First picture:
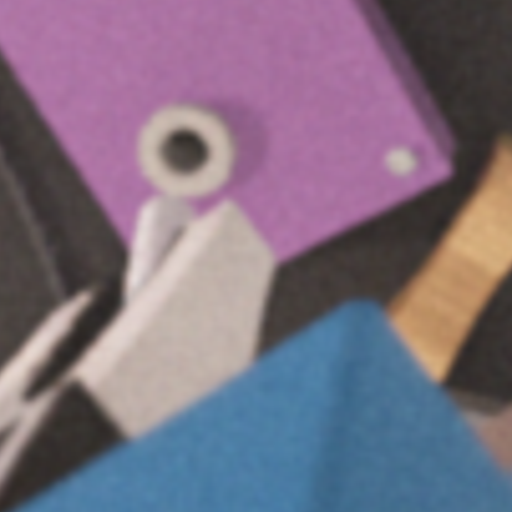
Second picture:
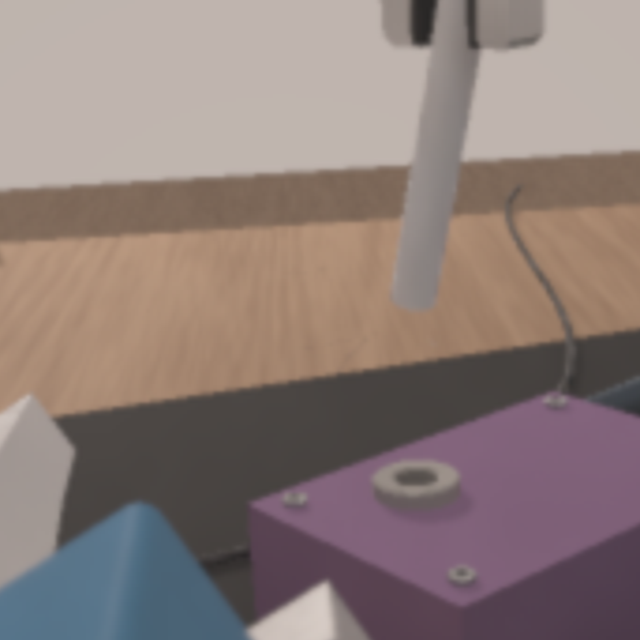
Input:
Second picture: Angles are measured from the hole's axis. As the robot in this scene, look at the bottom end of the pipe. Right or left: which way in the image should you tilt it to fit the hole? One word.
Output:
right
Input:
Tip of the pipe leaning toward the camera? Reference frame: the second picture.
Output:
No
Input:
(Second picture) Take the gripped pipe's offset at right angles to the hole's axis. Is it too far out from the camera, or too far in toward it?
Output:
Too far in toward the camera, 3.6 mm.
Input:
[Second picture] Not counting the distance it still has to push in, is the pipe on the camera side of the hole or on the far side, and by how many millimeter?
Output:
On the camera side, 3.6 mm.
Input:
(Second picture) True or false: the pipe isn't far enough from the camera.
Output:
True
